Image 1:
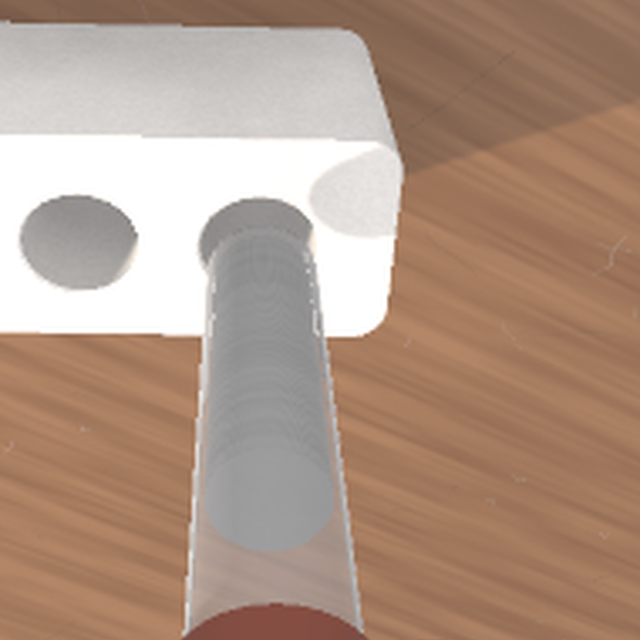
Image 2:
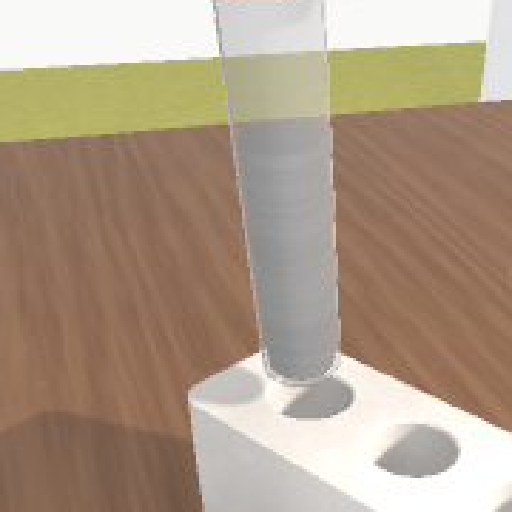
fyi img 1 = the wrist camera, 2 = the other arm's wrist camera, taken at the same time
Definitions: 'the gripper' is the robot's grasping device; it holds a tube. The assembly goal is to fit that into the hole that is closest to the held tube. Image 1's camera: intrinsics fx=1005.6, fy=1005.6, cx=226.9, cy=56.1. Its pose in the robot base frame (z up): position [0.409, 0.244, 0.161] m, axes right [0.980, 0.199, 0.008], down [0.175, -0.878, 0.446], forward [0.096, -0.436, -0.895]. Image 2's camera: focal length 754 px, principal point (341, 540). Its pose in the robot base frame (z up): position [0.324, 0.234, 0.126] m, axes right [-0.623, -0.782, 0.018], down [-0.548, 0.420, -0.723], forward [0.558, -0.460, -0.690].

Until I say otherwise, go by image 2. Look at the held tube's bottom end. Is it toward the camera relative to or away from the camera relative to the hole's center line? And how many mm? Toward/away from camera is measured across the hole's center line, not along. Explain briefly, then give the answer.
Image 2: tip at (302, 365), hole at (309, 394)
Image 1: tip at (262, 270), hole at (259, 248)
Let g be the gap along the axis, d the offset away from image 2's camera, and s the offset to the right in image 2
s ≈ -1.4 mm
In image 2 it looks 5.8 mm out along the axis: 0.84 g + 0.54 d = 5.8
In image 1 it looks 0.2 mm across the axis (right is positive): 0.63 d - 0.78 s = 0.2
Solving: g = 7.8 mm, d = -1.4 mm
Final answer: toward, 1.4 mm

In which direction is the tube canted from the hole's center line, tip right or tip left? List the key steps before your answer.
Tip at (302, 365)
50 mm back along its center line: (277, 94)
If it were straight, that would be at (296, 83)
The difference has a component of 19.1 px left
At about 6.48 px/mm, that's 19.1 / 6.48 = 2.9 mm
Its rear end leans asin(2.9 / 50) = 3° that way, so its tip points right
Final answer: right

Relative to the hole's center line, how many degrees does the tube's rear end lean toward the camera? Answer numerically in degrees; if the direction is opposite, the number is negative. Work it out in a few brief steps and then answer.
If it were straight, the tube would be seen about 59° from end-on
It's seen about 54° from end-on
Its rear end leans 59 - 54 = 5° toward the camera, so its tip points away from the camera
Final answer: 5

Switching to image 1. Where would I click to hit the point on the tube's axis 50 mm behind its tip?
(270, 550)

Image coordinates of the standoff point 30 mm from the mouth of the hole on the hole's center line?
(268, 396)

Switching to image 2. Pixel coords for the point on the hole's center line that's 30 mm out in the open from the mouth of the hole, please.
(308, 254)

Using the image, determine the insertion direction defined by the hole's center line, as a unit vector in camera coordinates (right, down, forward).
[-0.02, 0.72, 0.69]

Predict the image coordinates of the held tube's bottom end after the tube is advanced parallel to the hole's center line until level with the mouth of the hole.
(303, 398)

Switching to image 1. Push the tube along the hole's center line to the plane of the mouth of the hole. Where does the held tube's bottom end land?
(260, 237)
